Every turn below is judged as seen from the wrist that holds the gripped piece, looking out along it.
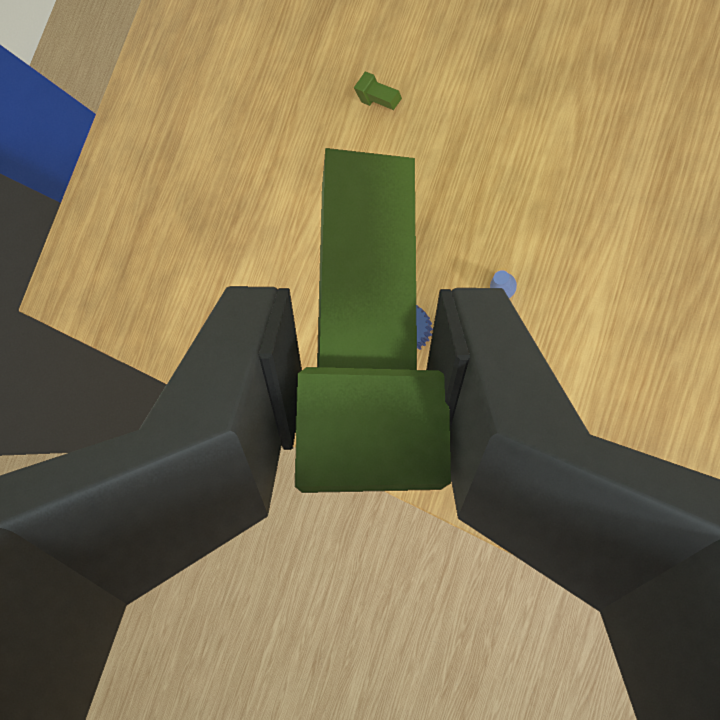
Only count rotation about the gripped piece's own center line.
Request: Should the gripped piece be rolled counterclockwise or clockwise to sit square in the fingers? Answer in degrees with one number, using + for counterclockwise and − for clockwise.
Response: 9
